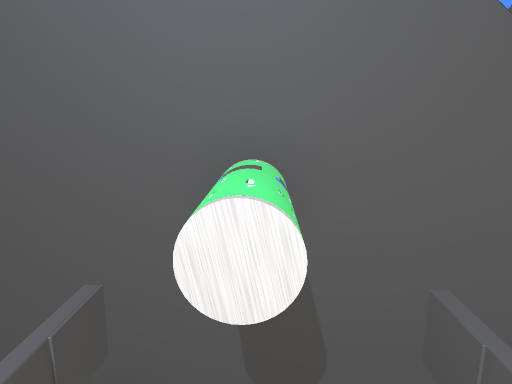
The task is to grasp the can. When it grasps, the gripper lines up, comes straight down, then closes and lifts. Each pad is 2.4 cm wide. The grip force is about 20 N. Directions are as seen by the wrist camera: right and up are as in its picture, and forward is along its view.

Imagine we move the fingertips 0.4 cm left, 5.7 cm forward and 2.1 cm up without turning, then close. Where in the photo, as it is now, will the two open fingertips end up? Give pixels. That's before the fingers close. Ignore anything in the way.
(147, 232) and (357, 235)

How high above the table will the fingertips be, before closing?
10.6 cm

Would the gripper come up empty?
No.

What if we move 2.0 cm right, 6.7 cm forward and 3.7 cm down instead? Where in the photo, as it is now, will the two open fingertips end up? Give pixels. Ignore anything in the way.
(203, 346) and (401, 350)

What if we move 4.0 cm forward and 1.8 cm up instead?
(146, 243) and (379, 246)

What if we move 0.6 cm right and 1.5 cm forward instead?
(141, 304) and (421, 309)

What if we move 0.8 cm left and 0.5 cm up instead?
(81, 302) and (400, 308)

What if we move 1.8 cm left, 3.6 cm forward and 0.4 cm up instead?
(99, 278) and (339, 282)

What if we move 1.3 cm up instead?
(106, 277) and (425, 281)
